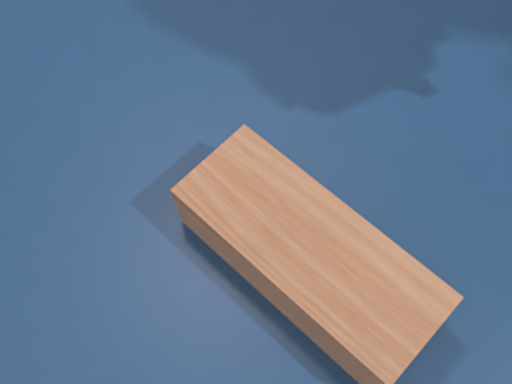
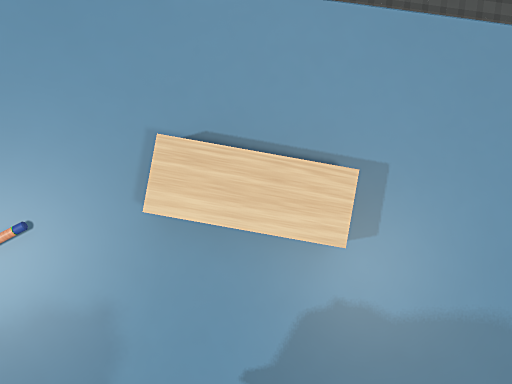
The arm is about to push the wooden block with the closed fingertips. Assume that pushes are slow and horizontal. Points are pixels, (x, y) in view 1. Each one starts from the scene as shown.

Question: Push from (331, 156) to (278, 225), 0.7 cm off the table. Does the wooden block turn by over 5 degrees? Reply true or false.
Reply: true

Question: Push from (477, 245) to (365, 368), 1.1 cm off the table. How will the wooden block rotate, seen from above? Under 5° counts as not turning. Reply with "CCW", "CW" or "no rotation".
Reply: CW

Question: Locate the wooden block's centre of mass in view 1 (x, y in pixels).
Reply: (307, 254)

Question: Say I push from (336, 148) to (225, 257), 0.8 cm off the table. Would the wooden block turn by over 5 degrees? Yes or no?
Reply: Yes

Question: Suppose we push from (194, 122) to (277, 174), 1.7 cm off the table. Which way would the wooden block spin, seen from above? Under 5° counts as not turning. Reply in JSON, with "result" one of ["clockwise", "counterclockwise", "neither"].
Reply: {"result": "clockwise"}

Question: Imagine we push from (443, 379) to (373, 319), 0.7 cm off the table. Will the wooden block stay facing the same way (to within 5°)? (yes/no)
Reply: yes

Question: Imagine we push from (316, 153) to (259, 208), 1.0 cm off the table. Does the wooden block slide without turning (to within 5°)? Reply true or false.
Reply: false
